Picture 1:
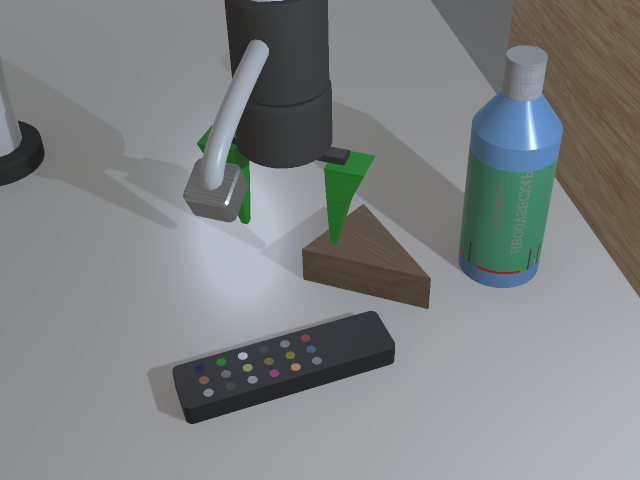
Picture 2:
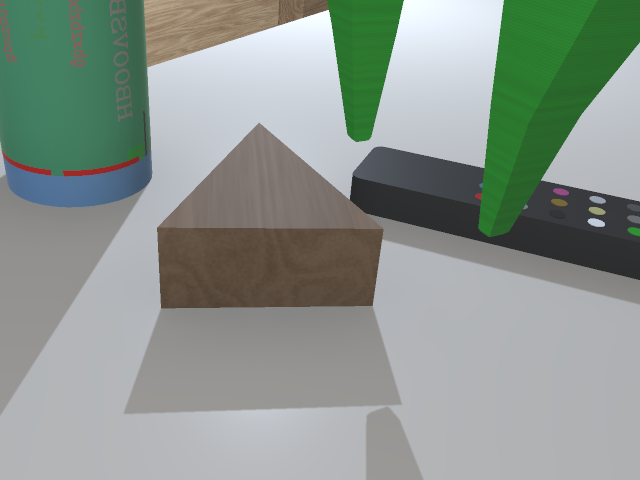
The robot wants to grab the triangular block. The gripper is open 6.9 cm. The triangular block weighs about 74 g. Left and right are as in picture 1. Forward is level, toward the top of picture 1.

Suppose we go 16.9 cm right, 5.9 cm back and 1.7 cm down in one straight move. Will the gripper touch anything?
No.
